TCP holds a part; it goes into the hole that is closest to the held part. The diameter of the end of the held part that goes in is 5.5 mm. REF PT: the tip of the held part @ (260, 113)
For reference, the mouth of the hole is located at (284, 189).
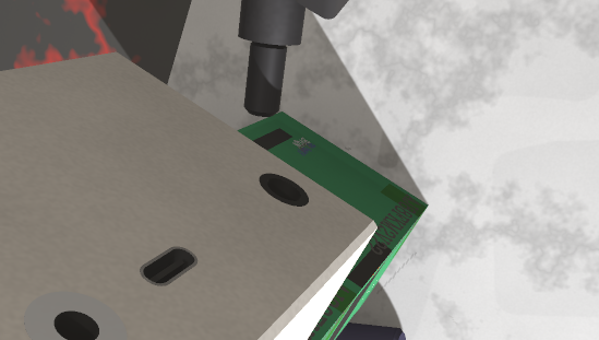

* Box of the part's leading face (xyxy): [248, 110, 273, 116]
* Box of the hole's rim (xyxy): [266, 178, 301, 201]
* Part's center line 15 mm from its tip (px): (272, 11)
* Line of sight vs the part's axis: 77°
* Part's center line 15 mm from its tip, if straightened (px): (303, 23)
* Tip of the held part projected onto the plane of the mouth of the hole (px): (242, 152)

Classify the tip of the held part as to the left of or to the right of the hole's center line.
Left

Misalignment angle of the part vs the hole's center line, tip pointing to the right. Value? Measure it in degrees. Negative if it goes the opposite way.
+19

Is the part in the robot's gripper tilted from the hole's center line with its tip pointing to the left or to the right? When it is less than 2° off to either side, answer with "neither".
Right

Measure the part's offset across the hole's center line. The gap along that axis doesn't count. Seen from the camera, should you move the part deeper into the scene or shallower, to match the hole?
Shallower

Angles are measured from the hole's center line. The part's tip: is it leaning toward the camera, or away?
toward

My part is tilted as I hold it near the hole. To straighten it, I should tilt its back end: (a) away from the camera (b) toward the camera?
b
